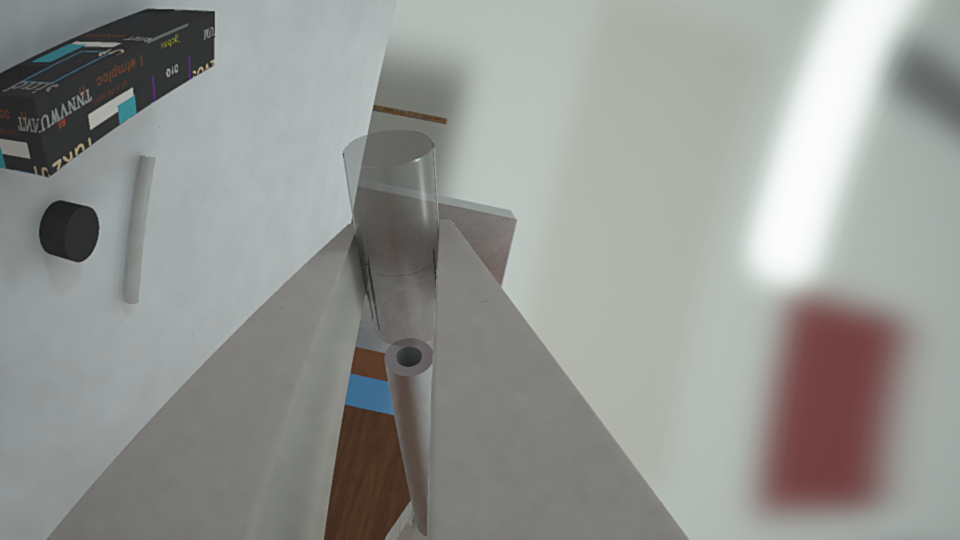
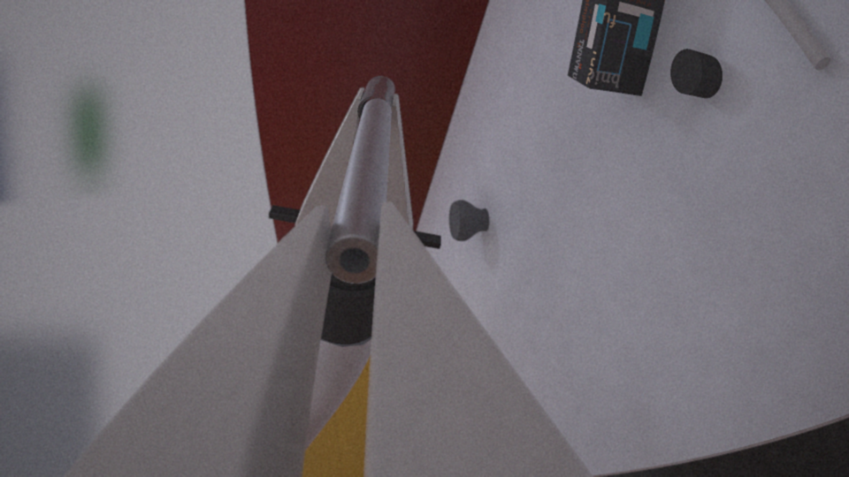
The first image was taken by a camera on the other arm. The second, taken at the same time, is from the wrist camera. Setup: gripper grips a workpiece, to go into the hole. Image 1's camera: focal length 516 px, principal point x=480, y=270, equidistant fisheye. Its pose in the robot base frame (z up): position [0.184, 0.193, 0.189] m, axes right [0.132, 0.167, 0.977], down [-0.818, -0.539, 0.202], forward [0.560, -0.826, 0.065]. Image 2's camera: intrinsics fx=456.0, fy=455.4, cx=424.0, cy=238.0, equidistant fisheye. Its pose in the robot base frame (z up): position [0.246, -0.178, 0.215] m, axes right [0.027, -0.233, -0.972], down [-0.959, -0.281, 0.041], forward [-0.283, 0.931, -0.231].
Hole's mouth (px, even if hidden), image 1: x=408, y=320
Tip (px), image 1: x=409, y=356
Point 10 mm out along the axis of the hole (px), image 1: x=412, y=347
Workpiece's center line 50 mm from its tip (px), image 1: x=419, y=443
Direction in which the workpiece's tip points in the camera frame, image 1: [0.03, -0.76, -0.65]
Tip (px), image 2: x=377, y=112
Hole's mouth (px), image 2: x=373, y=111
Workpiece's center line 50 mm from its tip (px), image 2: x=371, y=145
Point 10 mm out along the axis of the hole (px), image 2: x=372, y=117
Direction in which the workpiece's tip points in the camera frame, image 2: [-0.05, -0.52, 0.85]
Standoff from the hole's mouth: 21.7 mm
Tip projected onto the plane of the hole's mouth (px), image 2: x=380, y=99
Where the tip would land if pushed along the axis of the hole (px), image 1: x=400, y=300
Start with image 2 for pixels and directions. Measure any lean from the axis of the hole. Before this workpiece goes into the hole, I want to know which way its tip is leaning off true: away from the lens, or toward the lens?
Away from the lens
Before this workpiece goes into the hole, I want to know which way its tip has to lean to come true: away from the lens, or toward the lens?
Toward the lens
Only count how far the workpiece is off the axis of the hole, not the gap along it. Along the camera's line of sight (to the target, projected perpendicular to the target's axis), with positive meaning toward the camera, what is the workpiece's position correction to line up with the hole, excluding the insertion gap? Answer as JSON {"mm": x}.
{"mm": -7.9}
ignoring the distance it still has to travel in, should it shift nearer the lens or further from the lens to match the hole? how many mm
further from the lens, 7.9 mm
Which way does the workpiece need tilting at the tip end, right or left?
Right
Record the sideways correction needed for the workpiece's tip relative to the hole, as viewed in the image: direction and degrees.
Right, 2°
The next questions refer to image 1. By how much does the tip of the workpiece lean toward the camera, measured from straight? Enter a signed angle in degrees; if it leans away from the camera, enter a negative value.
3°
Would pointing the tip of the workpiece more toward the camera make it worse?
Yes
